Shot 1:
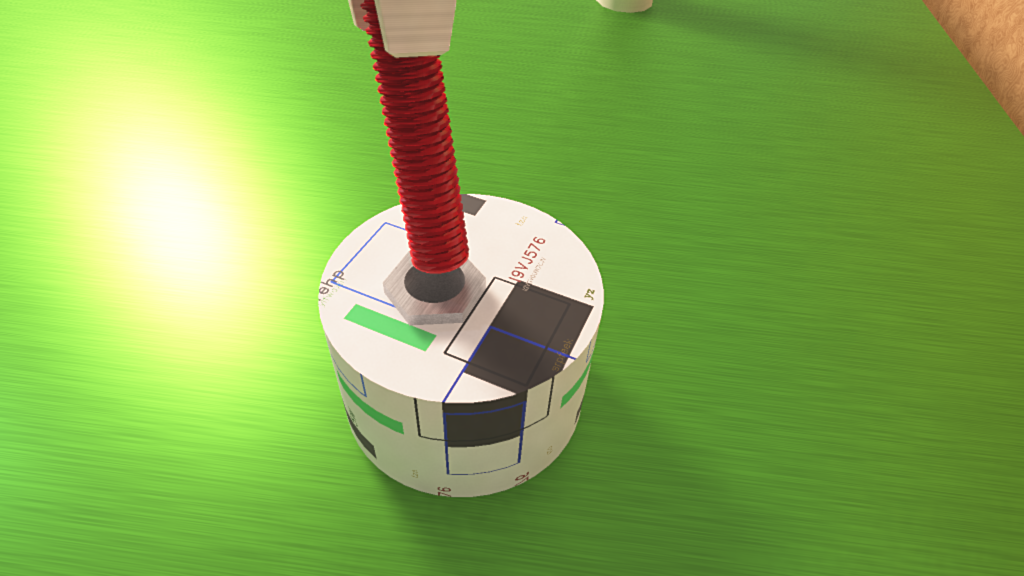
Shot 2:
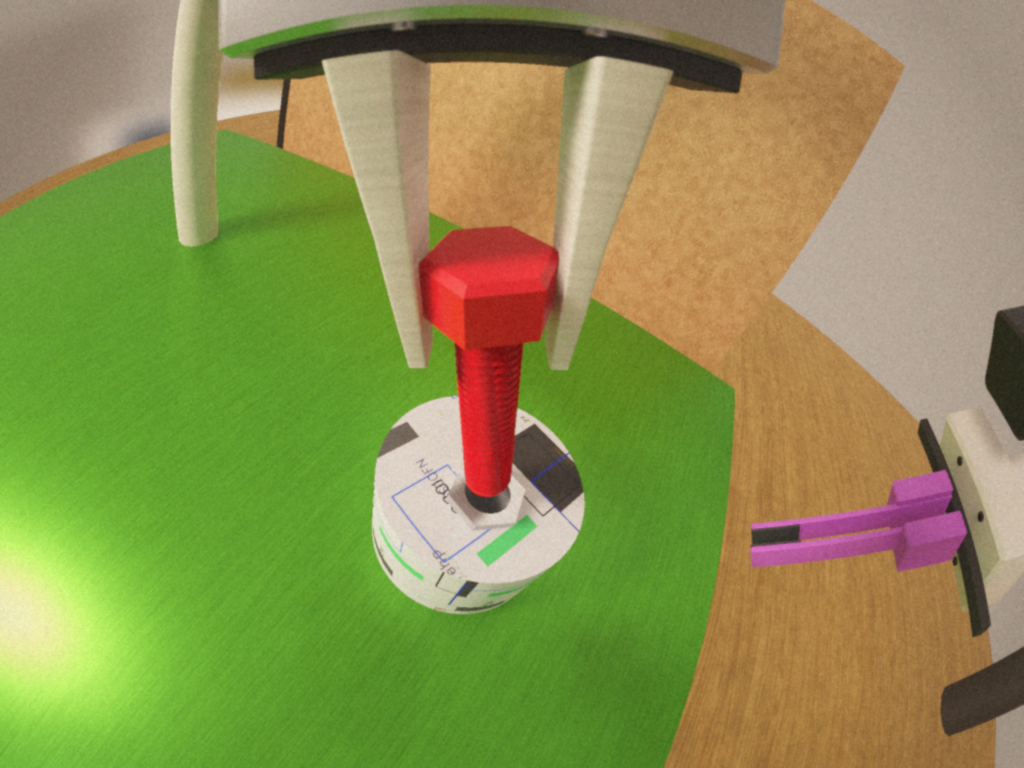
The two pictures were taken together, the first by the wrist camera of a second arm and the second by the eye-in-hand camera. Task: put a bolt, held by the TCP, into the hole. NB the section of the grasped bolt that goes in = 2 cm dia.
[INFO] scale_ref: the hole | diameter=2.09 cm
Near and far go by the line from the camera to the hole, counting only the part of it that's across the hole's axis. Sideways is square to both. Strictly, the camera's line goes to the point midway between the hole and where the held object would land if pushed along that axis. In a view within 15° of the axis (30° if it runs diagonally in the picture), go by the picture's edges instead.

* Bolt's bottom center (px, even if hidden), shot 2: (487, 477)

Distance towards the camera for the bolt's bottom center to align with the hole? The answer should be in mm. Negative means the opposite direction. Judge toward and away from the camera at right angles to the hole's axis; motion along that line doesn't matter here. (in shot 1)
3

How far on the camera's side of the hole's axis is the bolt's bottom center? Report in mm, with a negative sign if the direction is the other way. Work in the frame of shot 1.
-3
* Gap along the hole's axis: 7 mm

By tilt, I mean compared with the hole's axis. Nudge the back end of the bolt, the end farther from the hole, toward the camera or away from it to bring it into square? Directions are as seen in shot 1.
Toward the camera

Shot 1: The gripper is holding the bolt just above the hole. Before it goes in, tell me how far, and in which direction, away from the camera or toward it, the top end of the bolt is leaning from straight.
14 degrees, away from the camera
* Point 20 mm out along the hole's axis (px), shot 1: (431, 237)
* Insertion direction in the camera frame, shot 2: [-0.31, 0.67, 0.68]
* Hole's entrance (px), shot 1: (434, 280)
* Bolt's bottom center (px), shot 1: (441, 259)
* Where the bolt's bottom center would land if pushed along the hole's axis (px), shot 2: (483, 485)
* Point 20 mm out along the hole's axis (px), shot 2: (501, 468)
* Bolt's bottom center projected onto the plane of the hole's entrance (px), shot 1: (441, 273)

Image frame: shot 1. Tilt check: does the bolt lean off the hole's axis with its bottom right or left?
Right

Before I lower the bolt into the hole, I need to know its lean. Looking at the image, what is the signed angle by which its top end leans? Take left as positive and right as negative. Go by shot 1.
6°

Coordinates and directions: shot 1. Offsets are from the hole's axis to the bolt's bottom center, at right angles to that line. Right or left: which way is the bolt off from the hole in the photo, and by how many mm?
Right, 3 mm

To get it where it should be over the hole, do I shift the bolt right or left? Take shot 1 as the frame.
left
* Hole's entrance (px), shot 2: (488, 492)
